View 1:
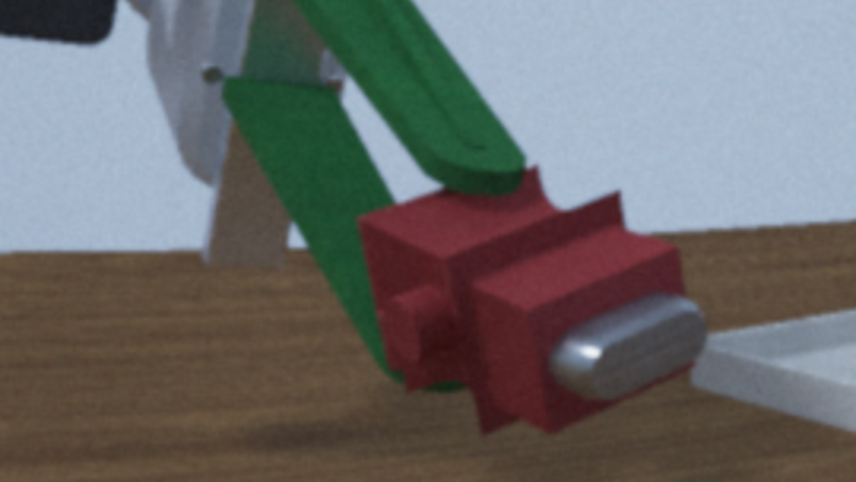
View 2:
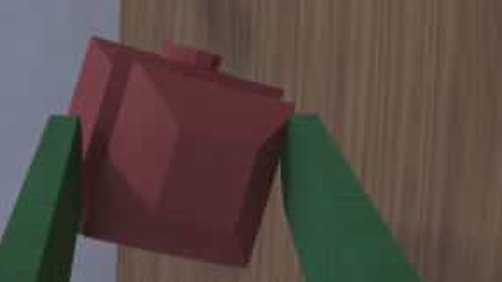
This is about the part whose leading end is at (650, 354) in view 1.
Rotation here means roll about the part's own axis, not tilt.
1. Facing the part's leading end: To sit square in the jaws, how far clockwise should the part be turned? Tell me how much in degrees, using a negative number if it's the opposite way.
17

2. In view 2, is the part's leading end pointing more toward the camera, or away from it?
away
